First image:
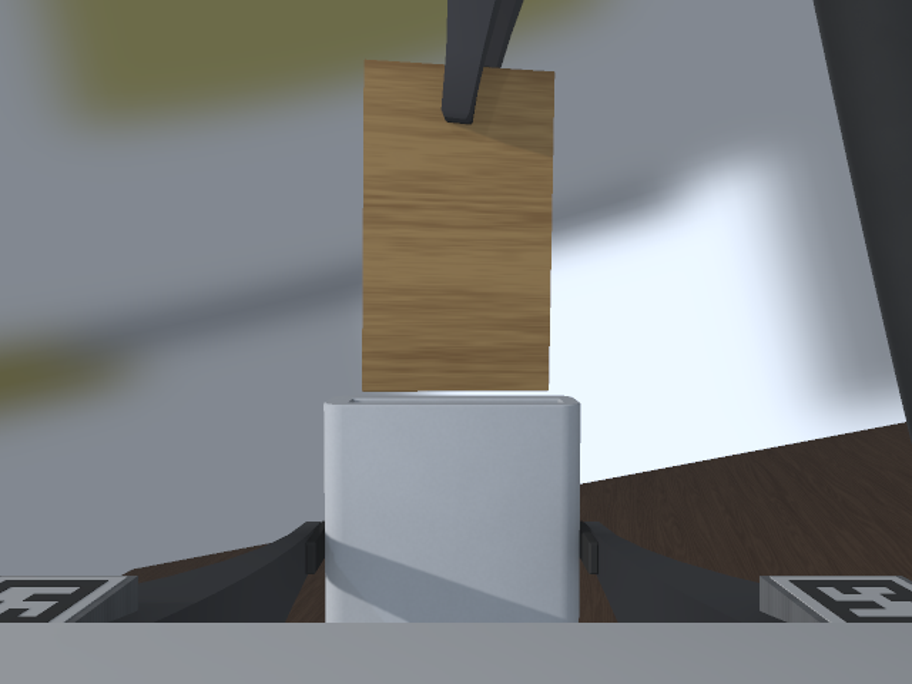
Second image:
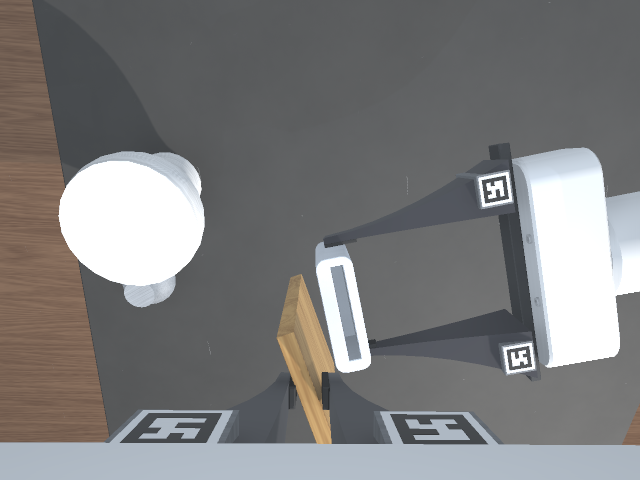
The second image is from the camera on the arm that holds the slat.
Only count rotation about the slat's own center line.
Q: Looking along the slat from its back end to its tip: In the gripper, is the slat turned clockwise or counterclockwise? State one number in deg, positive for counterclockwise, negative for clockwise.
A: 20
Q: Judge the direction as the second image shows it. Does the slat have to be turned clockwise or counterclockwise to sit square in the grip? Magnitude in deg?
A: clockwise, 20 degrees
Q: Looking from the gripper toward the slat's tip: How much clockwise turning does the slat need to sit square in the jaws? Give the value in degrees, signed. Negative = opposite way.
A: 20
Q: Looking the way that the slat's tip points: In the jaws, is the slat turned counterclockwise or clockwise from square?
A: counterclockwise
